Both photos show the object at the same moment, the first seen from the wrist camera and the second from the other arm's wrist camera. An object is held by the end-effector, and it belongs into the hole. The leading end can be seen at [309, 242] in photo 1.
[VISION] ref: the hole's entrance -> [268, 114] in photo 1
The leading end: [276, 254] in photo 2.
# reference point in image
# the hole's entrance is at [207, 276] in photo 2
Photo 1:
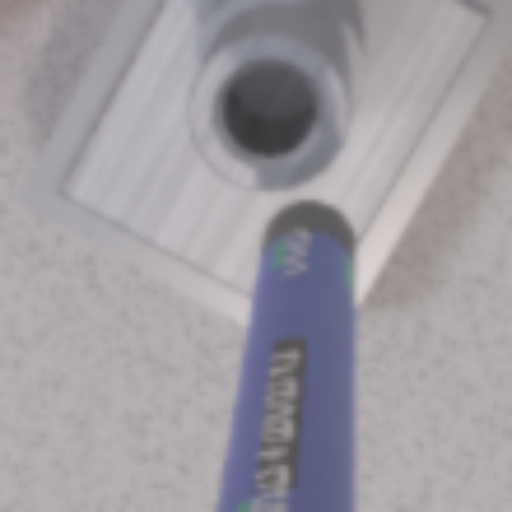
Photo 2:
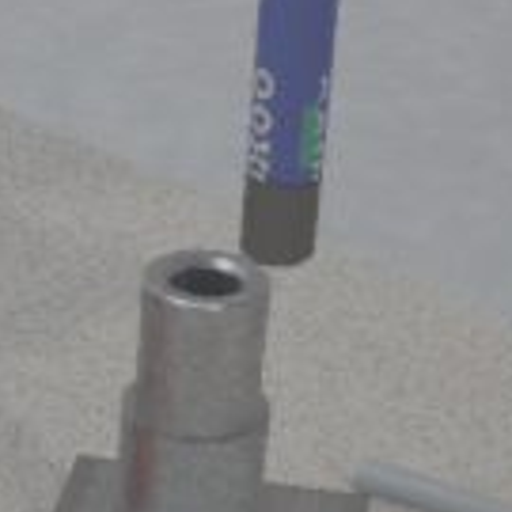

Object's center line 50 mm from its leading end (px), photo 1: [296, 395]
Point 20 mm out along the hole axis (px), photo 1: [260, 154]
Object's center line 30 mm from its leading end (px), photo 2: [294, 58]
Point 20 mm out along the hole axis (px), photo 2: [216, 155]
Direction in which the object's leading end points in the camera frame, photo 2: [-0.03, 0.94, 0.34]
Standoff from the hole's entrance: 9.6 mm
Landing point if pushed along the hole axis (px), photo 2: [270, 312]
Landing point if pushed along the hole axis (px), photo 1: [311, 220]

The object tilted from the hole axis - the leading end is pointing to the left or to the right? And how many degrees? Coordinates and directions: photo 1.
0°

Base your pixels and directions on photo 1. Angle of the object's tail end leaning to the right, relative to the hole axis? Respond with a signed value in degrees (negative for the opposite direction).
0

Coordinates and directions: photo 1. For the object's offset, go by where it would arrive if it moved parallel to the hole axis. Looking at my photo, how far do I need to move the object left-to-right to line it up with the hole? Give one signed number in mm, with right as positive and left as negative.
-5.1 mm

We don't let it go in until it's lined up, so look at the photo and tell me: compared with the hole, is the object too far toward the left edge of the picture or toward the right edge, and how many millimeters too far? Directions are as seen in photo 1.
Toward the right edge, 5.1 mm

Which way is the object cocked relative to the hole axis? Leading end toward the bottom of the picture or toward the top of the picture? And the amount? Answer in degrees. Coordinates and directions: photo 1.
0°

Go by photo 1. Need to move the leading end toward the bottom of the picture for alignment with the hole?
No

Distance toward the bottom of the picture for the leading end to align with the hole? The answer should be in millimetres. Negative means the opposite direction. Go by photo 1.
-13.3
